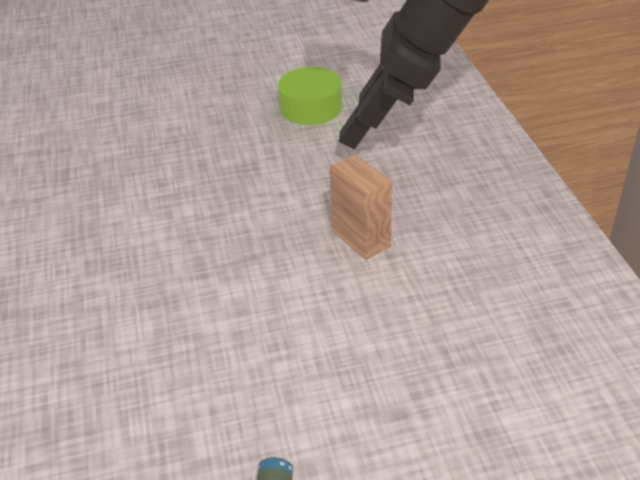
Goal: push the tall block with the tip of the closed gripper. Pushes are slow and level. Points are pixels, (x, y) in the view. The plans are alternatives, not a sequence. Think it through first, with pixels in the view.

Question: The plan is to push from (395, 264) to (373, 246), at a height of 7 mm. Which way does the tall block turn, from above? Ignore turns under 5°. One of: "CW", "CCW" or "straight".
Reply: Center of mass: (360, 207)
Looking along the push, its line passes 3 mm left of the center of mass.
That leaves almost no lever to turn it.
Answer: straight

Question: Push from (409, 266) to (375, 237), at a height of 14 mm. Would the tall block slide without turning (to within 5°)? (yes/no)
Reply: Center of mass: (360, 207)
The line of the push goes through the center of mass.
That leaves almost no lever to turn it.
Answer: yes
